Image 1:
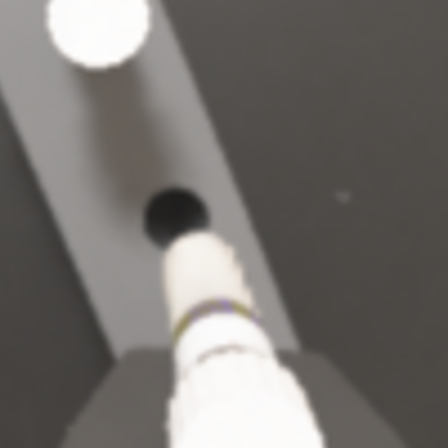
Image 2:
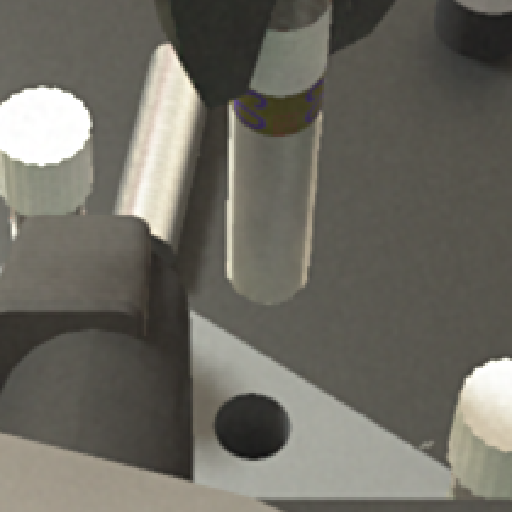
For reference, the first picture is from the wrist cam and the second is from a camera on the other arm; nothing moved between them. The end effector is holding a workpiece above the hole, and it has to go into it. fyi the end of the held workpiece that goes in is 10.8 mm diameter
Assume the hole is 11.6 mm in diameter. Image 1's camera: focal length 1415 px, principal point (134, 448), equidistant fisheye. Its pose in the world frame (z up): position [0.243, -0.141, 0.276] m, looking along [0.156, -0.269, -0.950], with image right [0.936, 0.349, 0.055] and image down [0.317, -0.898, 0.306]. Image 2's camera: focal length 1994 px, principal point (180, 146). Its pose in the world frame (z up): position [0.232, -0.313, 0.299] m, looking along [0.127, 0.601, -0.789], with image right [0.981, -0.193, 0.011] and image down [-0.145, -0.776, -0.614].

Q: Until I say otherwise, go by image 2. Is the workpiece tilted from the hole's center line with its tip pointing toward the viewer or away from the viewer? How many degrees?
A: 3° away
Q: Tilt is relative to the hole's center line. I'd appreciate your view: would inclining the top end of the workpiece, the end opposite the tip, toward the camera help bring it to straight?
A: No
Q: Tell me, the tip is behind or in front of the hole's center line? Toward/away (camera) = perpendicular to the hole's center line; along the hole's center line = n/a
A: in front
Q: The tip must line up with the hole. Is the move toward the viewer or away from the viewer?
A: away
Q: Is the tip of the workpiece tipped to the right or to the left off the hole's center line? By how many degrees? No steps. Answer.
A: 1° right
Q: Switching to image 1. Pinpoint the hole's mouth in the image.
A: (176, 220)
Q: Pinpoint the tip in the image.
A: (200, 269)
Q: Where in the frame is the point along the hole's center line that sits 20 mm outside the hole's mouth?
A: (186, 239)
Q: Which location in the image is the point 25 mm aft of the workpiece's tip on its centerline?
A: (211, 313)
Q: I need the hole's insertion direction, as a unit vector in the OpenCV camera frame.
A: [-0.05, -0.31, 0.95]
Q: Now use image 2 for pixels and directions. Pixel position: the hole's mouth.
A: (252, 426)
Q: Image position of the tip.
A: (267, 272)
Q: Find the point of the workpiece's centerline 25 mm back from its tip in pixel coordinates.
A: (273, 166)
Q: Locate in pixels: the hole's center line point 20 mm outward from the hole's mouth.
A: (258, 355)
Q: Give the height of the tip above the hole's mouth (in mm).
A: 41.8
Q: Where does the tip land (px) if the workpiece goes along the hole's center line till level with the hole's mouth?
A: (254, 430)
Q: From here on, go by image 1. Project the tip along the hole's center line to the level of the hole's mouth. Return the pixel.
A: (175, 224)
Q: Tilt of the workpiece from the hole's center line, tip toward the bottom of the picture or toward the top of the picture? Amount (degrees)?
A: 2° up
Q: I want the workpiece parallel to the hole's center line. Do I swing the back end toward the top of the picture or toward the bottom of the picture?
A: up
